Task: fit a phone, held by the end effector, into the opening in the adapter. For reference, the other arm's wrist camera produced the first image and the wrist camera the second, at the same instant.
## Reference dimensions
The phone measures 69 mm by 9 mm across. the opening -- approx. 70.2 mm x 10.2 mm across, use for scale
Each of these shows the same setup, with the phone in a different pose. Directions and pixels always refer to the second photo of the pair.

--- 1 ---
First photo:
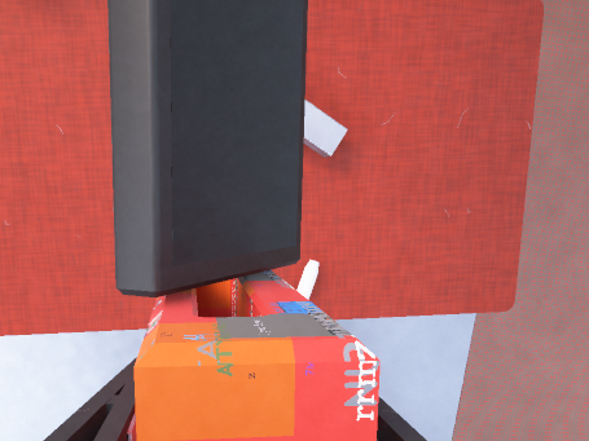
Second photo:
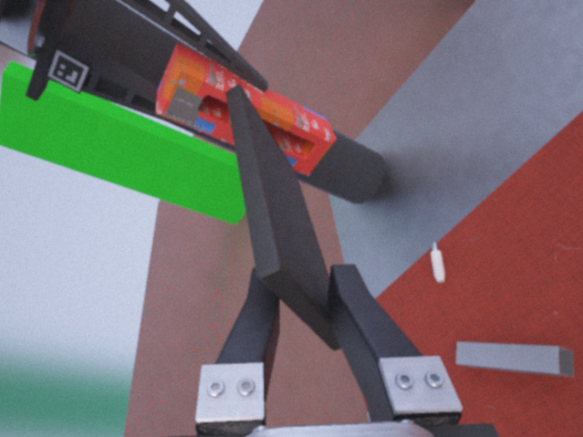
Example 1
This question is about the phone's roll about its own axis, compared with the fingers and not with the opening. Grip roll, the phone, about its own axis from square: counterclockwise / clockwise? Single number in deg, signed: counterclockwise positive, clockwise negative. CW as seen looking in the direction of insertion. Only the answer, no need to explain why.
+27.4

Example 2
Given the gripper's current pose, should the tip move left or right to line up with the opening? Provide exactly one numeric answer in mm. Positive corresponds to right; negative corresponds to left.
-0.9

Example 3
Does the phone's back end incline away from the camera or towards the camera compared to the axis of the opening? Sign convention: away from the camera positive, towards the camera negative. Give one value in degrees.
+0.7

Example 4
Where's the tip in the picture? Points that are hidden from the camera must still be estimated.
(264, 136)

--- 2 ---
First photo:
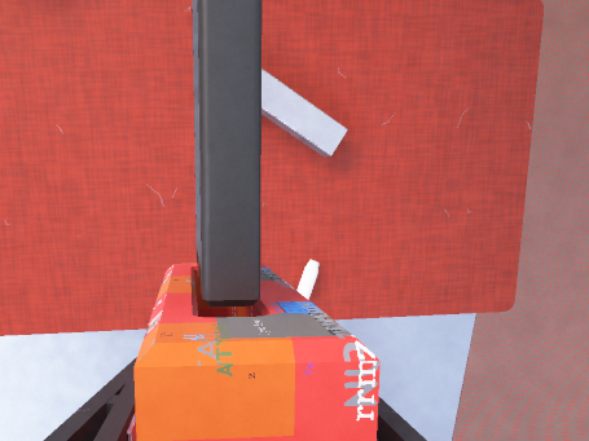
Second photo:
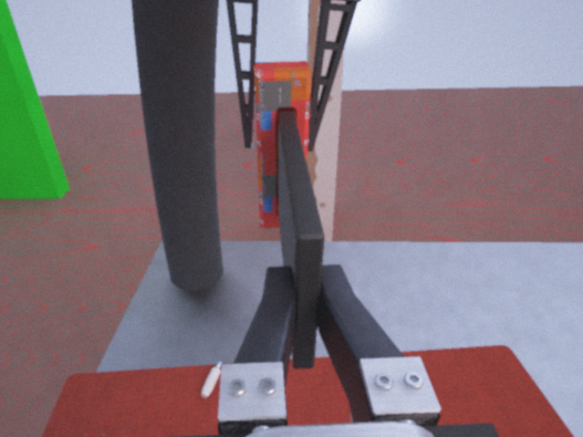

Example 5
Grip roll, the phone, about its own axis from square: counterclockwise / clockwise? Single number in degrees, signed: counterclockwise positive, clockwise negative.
0.0

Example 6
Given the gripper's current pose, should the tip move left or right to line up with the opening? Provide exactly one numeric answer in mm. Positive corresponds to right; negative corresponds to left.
0.0

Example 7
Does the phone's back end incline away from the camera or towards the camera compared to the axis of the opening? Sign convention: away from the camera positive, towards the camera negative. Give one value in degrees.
0.0

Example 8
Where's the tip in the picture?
(285, 168)

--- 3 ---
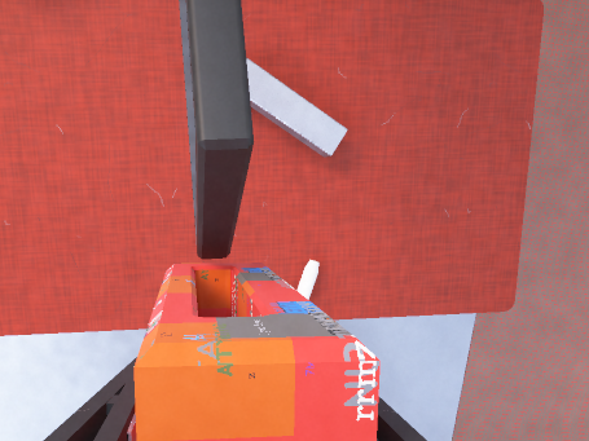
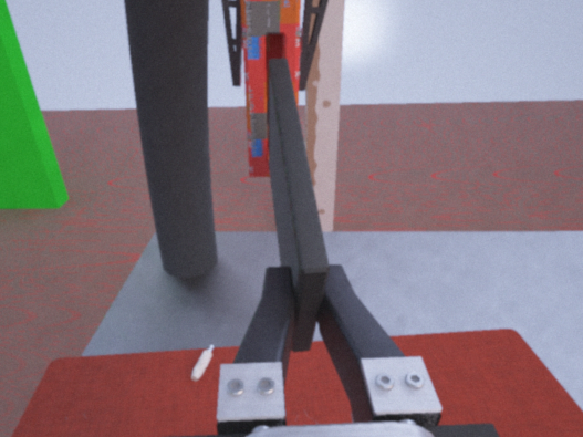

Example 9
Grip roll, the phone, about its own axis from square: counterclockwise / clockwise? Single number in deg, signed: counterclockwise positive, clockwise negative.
-0.5

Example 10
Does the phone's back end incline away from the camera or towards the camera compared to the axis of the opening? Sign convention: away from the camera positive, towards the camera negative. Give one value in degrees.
+20.5

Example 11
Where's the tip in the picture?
(276, 118)

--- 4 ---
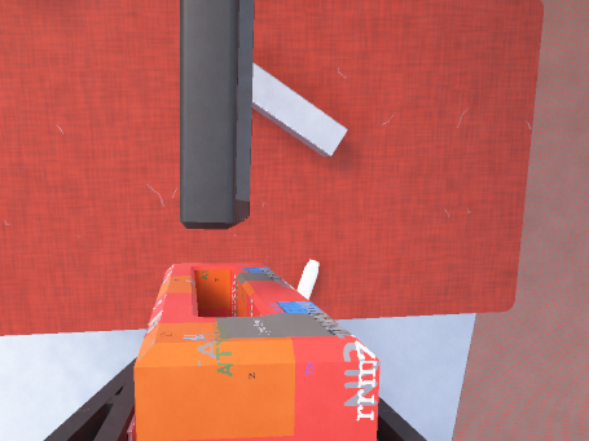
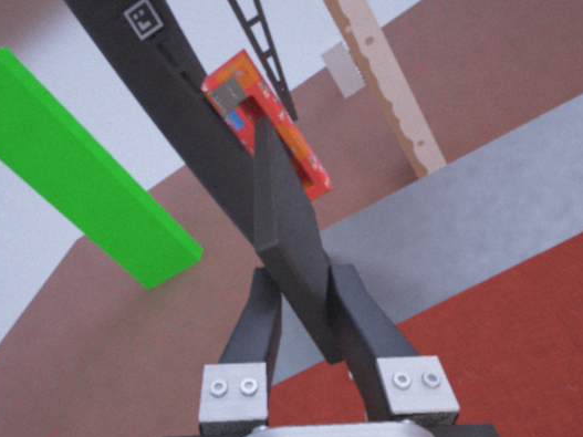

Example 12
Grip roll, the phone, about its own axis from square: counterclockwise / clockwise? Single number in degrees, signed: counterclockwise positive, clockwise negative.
+25.1

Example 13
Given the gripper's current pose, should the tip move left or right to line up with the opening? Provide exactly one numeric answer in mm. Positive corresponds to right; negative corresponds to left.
-2.0

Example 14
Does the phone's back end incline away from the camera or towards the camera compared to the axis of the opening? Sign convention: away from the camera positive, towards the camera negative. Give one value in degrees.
+0.5

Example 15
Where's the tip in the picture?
(285, 168)

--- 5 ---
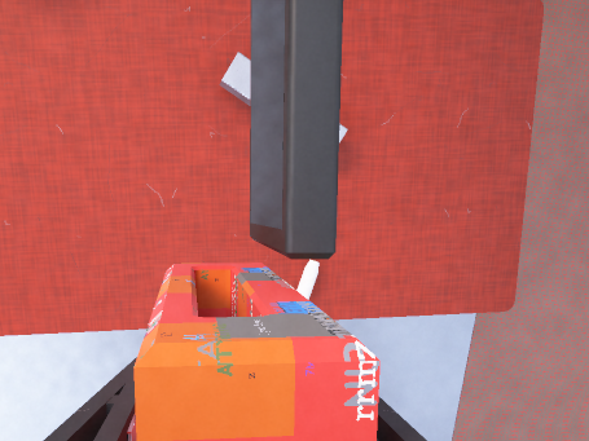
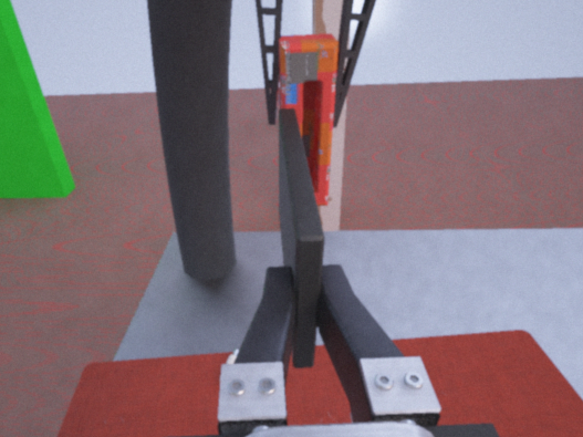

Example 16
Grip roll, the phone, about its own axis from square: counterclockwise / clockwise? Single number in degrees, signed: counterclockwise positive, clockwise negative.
0.0

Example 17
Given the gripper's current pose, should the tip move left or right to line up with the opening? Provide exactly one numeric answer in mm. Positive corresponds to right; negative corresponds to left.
+16.8

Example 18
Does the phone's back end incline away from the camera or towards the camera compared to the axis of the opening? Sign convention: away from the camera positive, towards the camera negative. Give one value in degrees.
+0.7

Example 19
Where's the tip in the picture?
(286, 165)
